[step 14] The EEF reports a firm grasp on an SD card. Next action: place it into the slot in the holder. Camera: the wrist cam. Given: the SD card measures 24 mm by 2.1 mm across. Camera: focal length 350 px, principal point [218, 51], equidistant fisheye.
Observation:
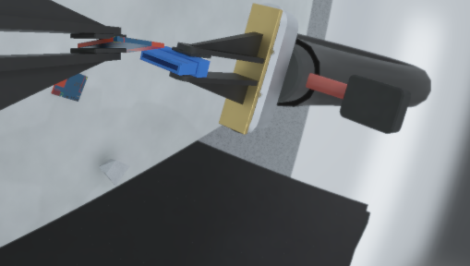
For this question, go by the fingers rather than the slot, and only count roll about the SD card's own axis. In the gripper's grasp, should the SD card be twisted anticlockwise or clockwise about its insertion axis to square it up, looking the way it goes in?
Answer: Clockwise
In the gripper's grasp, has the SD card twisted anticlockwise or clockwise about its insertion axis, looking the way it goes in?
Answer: Anticlockwise
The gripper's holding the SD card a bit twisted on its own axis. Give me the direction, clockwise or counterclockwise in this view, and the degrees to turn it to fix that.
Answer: Clockwise, 7°
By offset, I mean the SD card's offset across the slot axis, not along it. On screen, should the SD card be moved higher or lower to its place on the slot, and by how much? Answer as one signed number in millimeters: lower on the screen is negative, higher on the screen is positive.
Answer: -6 mm
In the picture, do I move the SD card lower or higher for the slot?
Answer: Move it lower in the picture.
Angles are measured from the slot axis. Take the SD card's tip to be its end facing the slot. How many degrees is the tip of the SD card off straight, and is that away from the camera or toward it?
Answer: 5°, away from the camera
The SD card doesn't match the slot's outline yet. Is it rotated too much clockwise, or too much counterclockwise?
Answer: It's rotated too much counterclockwise.
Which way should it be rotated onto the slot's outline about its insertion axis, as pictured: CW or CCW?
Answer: CW
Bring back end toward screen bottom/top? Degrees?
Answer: Toward screen bottom, 3°
